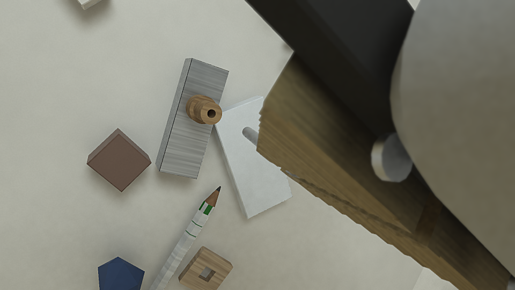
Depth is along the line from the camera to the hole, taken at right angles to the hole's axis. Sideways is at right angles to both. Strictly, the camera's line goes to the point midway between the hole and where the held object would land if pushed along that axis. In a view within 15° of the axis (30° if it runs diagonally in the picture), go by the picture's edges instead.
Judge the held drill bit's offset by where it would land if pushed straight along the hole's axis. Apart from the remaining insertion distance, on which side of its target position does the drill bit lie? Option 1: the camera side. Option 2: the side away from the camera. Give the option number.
2
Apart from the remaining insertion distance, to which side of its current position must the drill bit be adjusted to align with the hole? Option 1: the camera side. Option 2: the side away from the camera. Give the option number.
1
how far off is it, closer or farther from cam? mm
farther, 1 mm
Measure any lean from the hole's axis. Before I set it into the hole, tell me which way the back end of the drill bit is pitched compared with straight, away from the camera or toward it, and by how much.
Toward the camera by 9°
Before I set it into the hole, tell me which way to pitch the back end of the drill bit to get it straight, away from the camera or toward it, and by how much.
Away from the camera by 9°
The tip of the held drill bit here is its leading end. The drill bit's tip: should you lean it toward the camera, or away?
toward
